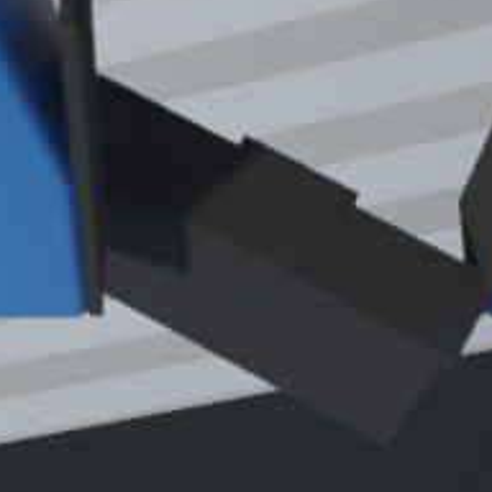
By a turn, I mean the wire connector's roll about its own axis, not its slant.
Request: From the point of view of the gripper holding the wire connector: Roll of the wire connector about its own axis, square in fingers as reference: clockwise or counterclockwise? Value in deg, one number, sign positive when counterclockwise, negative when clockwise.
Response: -30
